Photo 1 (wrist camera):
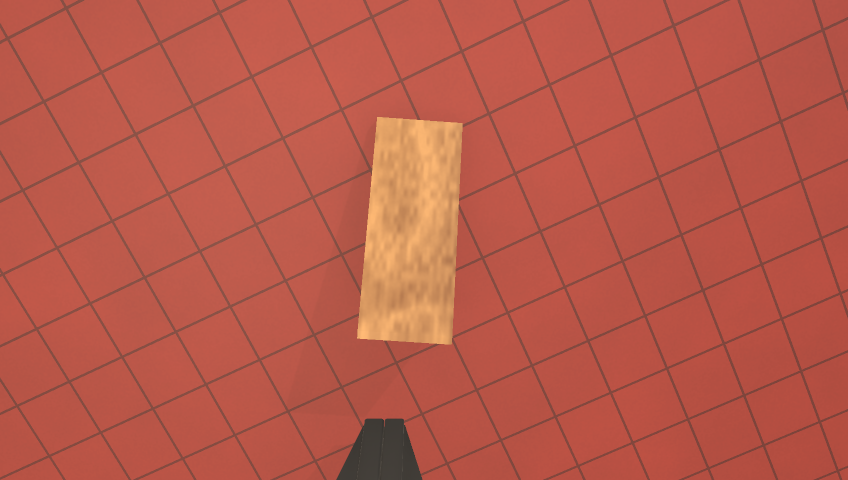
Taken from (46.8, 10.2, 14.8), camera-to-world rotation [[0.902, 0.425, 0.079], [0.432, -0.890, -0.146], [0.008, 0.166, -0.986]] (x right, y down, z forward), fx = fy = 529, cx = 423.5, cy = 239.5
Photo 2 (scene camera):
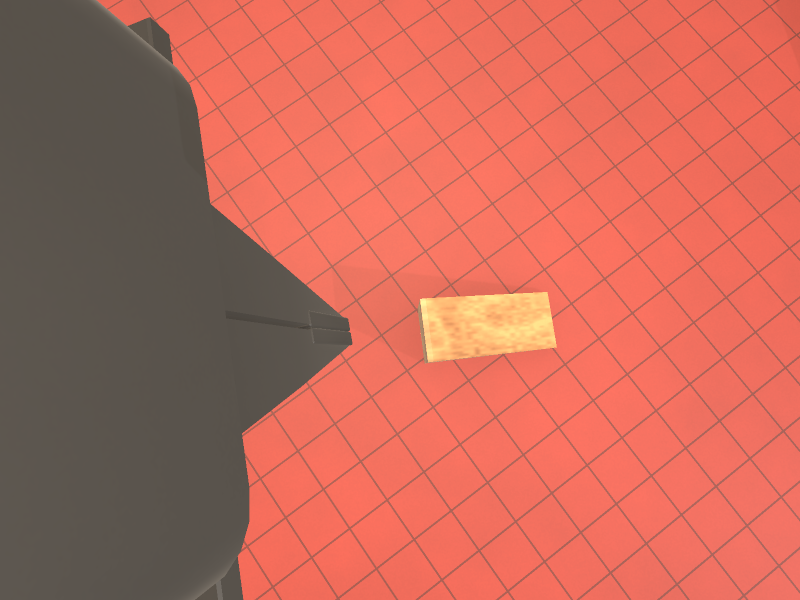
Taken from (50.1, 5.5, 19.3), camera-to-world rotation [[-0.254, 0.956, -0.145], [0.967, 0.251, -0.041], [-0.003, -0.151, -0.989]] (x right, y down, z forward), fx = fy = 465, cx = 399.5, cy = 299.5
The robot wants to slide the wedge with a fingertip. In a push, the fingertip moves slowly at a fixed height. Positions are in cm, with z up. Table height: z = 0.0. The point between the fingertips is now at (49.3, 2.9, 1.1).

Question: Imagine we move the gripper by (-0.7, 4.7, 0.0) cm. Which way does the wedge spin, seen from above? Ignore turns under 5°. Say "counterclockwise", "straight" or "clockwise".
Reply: counterclockwise

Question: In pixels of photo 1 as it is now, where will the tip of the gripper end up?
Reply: (436, 269)

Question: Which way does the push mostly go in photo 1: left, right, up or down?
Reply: up

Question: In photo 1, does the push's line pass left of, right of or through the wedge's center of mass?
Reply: Right of it
